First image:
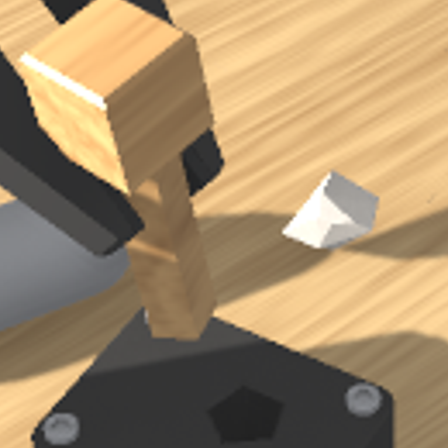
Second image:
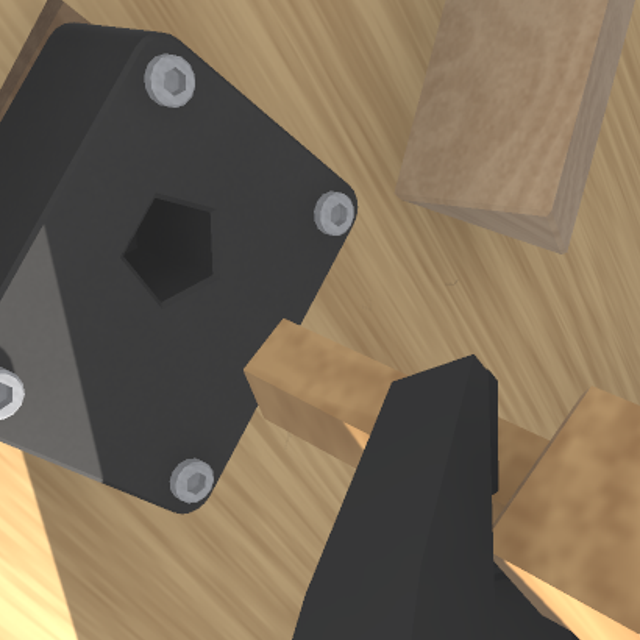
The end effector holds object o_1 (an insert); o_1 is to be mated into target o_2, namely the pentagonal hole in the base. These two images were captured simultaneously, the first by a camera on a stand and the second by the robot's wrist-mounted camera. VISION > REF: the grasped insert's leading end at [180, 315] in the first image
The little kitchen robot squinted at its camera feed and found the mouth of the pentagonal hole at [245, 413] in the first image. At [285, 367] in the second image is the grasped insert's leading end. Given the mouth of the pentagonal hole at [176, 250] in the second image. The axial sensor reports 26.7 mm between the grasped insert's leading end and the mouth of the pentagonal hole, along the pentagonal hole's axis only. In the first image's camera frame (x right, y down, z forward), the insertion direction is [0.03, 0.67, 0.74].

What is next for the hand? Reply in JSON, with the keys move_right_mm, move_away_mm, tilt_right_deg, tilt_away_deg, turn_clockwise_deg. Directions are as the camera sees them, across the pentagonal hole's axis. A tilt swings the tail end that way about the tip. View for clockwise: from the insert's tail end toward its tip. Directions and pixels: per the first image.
{"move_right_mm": 9.6, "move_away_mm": -2.0, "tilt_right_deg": 5, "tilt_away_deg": 2, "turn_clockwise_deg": -11}
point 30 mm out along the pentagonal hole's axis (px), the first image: [234, 304]
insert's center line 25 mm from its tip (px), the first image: [154, 219]
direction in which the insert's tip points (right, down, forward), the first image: [0.10, 0.62, 0.77]
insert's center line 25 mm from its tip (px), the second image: [428, 439]
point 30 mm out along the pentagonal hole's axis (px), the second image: [311, 295]
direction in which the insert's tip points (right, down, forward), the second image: [-0.74, -0.36, 0.56]
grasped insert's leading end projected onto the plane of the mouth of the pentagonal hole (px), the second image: [169, 320]
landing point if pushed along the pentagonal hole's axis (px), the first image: [194, 411]
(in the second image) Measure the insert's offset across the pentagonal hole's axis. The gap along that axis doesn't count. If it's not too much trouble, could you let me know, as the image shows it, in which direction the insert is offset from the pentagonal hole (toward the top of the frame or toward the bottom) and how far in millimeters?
Toward the bottom of the frame, 9 mm
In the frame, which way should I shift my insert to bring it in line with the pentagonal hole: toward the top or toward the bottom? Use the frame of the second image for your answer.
top
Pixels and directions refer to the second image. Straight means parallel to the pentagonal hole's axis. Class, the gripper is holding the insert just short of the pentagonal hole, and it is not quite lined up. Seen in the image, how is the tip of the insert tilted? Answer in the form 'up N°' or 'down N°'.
up 3.1°
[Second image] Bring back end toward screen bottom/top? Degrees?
Toward screen top, 3.1°
